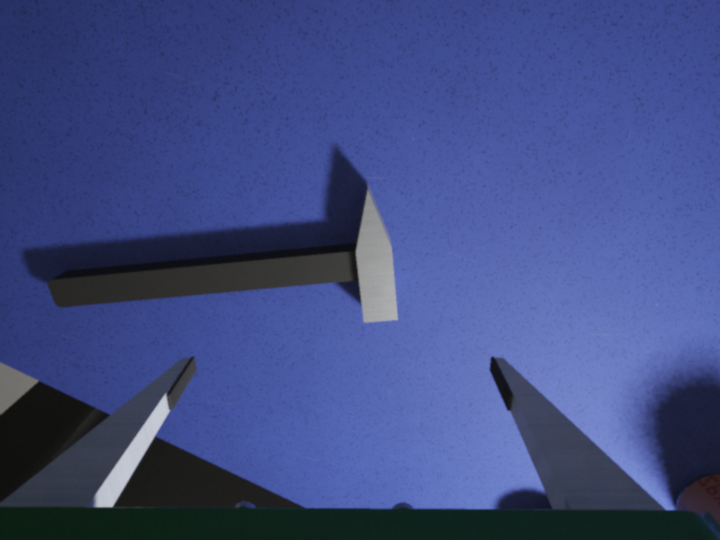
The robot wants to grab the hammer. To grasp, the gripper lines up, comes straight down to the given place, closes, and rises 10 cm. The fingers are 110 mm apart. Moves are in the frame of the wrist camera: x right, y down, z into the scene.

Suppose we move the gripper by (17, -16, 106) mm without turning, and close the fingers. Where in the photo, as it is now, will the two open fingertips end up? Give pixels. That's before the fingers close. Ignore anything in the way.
(286, 301) and (468, 300)

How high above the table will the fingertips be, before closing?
14 mm

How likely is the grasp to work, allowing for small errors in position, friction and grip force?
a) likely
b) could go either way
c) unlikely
a

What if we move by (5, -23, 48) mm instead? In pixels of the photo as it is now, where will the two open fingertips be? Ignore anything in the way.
(242, 295) and (473, 294)

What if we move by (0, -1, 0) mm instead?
(196, 360) and (490, 360)

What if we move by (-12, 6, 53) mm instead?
(211, 353) and (435, 353)

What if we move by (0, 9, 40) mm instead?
(227, 365) and (465, 365)

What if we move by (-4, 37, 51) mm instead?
(225, 417) and (451, 418)

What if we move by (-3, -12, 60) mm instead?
(232, 316) and (450, 315)

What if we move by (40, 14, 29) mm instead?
(311, 380) and (563, 380)

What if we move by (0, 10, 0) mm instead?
(196, 388) and (490, 388)
